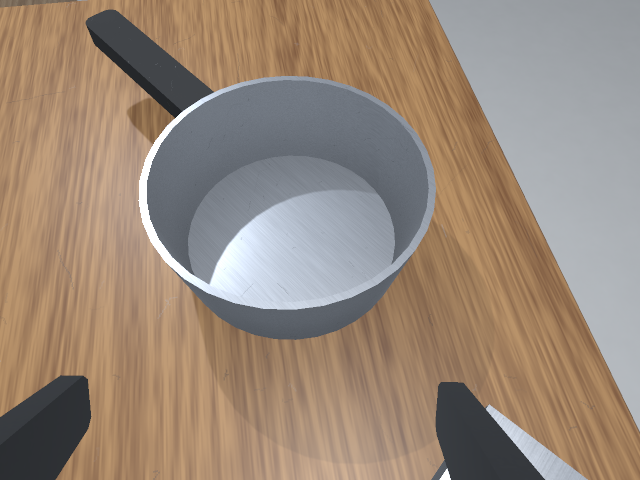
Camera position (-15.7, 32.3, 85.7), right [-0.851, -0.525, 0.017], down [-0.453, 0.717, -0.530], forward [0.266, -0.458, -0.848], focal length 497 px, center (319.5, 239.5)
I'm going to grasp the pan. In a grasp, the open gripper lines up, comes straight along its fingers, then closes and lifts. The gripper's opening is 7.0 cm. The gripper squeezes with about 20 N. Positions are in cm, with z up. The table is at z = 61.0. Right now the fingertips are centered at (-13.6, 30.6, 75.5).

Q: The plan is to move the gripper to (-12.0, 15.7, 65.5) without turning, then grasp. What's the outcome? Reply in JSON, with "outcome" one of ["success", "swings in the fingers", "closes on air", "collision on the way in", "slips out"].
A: {"outcome": "swings in the fingers"}
